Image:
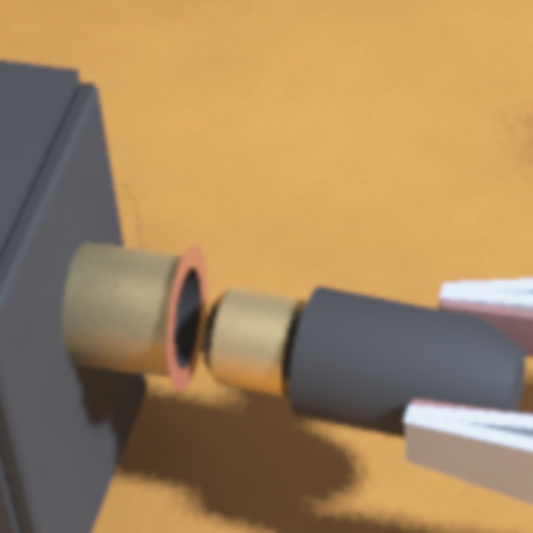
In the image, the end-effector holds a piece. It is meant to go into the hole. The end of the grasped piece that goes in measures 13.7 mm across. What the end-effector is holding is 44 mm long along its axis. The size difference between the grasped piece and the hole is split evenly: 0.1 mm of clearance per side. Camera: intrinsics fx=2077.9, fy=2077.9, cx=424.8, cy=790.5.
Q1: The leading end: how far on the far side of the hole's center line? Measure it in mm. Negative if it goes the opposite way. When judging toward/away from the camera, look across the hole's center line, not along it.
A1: 6.5
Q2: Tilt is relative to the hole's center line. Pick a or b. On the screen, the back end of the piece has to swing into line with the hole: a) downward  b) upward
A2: b
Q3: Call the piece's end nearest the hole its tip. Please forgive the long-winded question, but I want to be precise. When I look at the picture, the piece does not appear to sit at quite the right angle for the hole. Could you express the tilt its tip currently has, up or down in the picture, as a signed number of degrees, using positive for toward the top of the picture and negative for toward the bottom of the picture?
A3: +3°
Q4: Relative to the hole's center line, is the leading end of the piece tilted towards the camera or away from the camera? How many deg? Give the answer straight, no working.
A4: 1° away
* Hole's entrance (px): (187, 318)
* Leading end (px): (212, 332)
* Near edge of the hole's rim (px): (174, 316)
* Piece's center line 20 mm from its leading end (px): (350, 359)
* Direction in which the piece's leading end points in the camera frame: [-0.97, -0.22, 0.13]
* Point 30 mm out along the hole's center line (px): (401, 348)
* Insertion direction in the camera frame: [-0.98, -0.16, 0.12]
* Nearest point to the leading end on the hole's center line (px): (202, 320)
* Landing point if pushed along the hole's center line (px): (198, 330)
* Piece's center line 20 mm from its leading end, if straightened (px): (351, 351)
